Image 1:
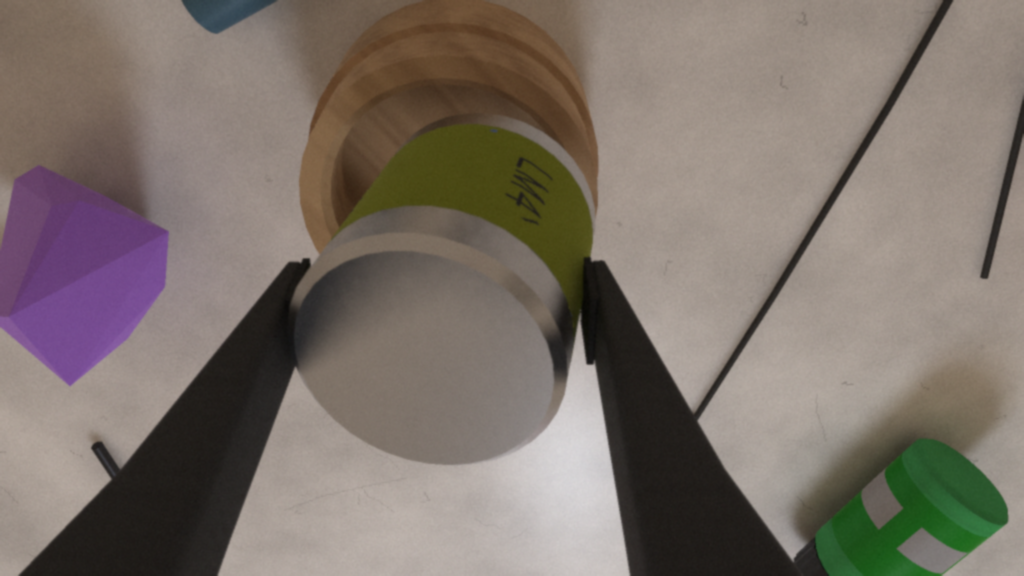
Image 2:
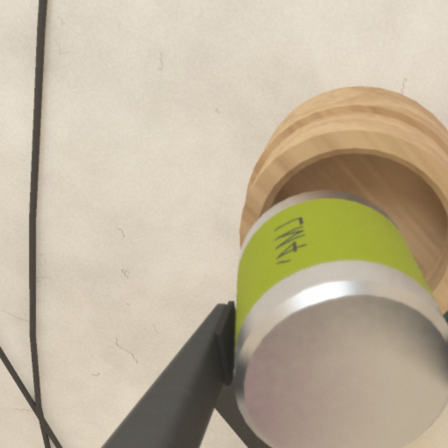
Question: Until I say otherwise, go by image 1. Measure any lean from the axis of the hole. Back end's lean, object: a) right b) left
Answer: b
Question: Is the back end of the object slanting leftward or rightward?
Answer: It slants leftward.
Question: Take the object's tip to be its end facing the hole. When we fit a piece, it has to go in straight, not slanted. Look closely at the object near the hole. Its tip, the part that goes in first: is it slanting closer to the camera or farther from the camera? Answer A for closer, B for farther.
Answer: A
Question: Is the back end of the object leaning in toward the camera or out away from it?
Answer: away
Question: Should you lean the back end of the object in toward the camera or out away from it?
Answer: toward
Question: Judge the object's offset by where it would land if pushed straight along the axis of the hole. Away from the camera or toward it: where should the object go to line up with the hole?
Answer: Away from it
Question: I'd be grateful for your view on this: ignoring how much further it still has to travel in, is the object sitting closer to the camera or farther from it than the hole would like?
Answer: closer
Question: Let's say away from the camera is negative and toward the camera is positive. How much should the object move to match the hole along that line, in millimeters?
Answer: -3 mm
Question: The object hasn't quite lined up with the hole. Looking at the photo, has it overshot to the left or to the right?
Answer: It has overshot to the right.
